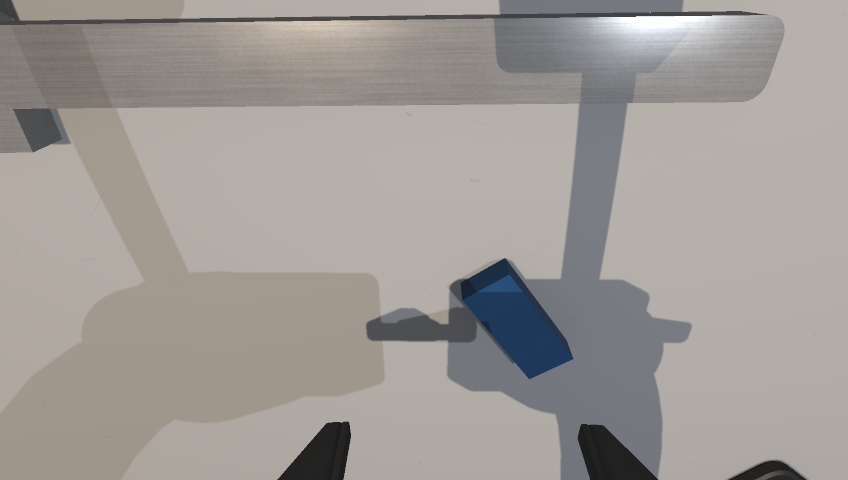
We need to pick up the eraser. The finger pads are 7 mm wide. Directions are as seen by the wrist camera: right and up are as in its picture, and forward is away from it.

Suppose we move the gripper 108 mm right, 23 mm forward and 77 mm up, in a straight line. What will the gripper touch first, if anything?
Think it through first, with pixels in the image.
Path of the gripper's tip: [464, 429] to [764, 185]
Height above the table: 69 mm to 8 mm
Nothing is in the way.
Answer: Nothing

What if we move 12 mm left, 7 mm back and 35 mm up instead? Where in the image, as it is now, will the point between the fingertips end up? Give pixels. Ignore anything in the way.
[423, 315]
